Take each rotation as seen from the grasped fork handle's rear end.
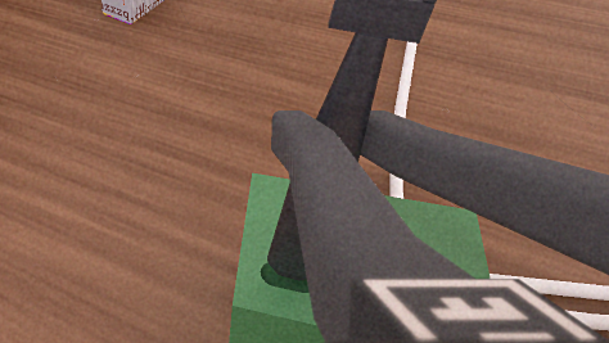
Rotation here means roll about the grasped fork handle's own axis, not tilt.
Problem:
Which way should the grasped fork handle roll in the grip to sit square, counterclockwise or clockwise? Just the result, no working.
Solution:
Counterclockwise
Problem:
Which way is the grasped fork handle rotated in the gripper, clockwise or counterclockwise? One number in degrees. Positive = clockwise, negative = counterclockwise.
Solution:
19
